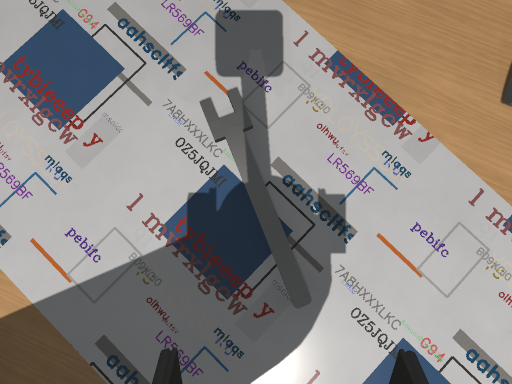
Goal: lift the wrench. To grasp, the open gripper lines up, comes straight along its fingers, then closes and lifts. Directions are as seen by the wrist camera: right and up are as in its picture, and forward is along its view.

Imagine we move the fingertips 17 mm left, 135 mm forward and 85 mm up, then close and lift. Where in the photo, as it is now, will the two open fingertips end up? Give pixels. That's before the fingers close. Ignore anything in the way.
(198, 149) and (291, 150)

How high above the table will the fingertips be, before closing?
14 mm

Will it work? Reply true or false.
false
